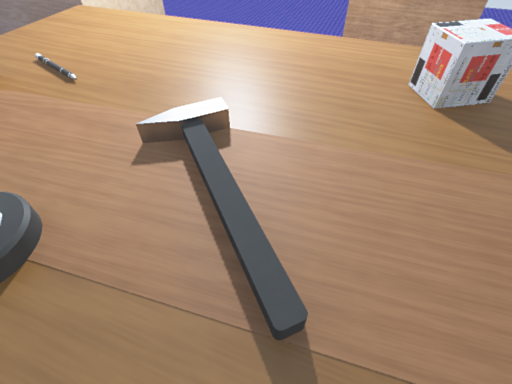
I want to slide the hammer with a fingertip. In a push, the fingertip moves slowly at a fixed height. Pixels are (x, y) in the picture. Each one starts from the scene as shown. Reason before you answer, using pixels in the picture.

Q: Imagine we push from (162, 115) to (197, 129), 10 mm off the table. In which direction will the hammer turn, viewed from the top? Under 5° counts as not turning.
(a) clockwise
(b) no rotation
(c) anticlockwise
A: Center of mass: (196, 129)
Looking along the push, its line passes 2 mm left of the center of mass.
That leaves almost no lever to turn it.
Answer: b

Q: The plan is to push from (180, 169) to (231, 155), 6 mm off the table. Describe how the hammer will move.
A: Center of mass: (196, 129)
Looking along the push, its line passes 49 mm right of the center of mass.
Pushing on the right turns it counterclockwise.
Answer: It slides, and turns counterclockwise by about 35° (seen from above).

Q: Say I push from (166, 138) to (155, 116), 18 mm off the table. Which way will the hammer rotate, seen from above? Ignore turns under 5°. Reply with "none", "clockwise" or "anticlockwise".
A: Center of mass: (196, 129)
Looking along the push, its line passes 34 mm left of the center of mass.
Pushing on the left turns it clockwise.
Answer: clockwise

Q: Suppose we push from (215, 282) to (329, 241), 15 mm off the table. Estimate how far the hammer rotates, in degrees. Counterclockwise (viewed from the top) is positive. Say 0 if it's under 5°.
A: Center of mass: (196, 129)
Looking along the push, its line passes 178 mm right of the center of mass.
Pushing on the right turns it counterclockwise.
Answer: 20

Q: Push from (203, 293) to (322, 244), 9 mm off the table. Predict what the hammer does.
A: Center of mass: (196, 129)
Looking along the push, its line passes 178 mm right of the center of mass.
Pushing on the right turns it counterclockwise.
Answer: It slides, and turns counterclockwise by about 20° (seen from above).

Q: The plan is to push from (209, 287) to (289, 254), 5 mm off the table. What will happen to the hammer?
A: Center of mass: (196, 129)
Looking along the push, its line passes 173 mm right of the center of mass.
Pushing on the right turns it counterclockwise.
Answer: It slides, and turns counterclockwise by about 15° (seen from above).

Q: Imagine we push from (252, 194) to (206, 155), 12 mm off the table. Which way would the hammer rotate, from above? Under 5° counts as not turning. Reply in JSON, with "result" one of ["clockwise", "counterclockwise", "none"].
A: Center of mass: (196, 129)
Looking along the push, its line passes 16 mm left of the center of mass.
Pushing on the left turns it clockwise.
Answer: {"result": "clockwise"}

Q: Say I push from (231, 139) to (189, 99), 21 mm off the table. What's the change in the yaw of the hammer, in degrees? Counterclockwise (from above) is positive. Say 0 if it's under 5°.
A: Center of mass: (196, 129)
Looking along the push, its line passes 16 mm right of the center of mass.
Pushing on the right turns it counterclockwise.
Answer: 38
